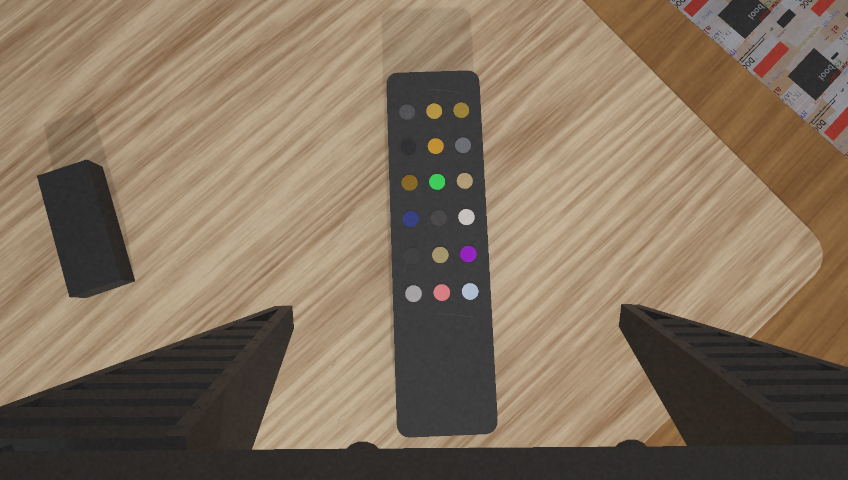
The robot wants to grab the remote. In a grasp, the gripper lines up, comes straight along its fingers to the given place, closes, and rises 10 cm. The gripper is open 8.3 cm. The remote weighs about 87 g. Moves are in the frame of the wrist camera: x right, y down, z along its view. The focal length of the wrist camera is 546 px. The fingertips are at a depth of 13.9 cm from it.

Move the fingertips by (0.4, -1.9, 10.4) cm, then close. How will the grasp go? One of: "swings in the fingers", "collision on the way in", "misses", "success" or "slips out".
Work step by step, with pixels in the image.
Open fingertips: (358, 242) and (545, 241)
Their height above the table: 0.9 cm
Way in: clear.
The fingers overlap it by 1.1 cm from their tips.
Width at the pads: 4.1 cm
Once gripped, the pads press on it head-on.
Weight: about 87 g
Center of mass: (439, 248)
The pads can hold that.
Answer: success

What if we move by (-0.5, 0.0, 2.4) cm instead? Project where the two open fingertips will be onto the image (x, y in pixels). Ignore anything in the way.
(296, 305) and (574, 304)

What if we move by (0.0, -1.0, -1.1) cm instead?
(282, 278) and (636, 277)
